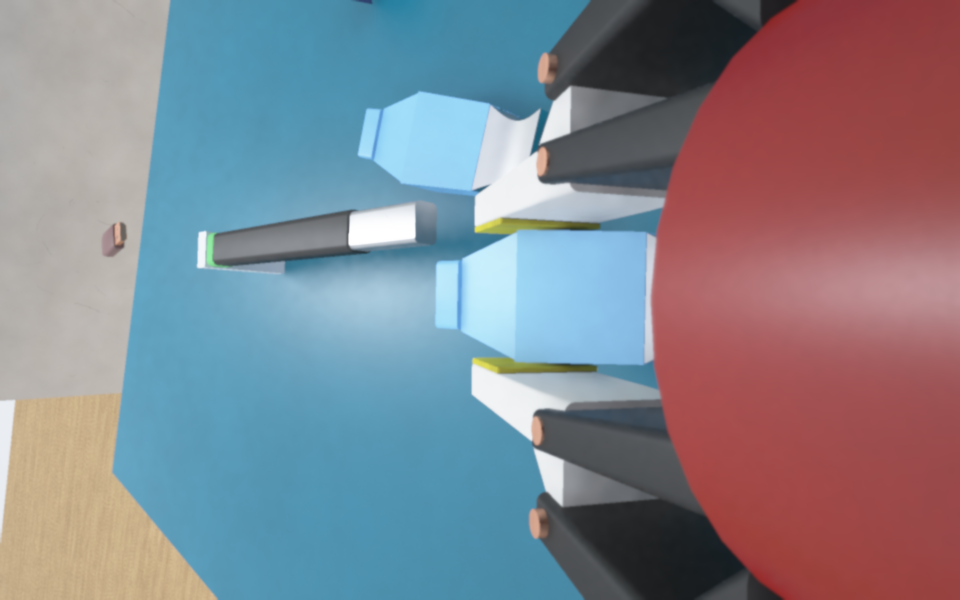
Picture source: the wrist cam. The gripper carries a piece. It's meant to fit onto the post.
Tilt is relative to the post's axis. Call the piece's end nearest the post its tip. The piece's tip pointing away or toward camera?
away
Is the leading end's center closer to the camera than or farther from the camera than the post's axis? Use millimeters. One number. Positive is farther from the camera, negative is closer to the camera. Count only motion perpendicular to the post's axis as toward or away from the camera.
-2.9
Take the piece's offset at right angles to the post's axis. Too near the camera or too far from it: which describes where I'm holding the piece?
Too near the camera.
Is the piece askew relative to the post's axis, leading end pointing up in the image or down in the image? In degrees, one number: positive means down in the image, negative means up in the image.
-1
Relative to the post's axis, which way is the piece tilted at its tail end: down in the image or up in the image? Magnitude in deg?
1° down
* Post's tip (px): (425, 222)
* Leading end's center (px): (454, 294)
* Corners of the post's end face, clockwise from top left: (415, 199), (437, 204), (436, 245), (414, 242)
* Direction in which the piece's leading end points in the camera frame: [-0.73, -0.02, 0.68]
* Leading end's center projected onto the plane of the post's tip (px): (424, 295)
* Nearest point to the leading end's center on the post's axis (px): (455, 218)
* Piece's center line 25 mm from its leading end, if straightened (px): (527, 293)
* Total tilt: 2°
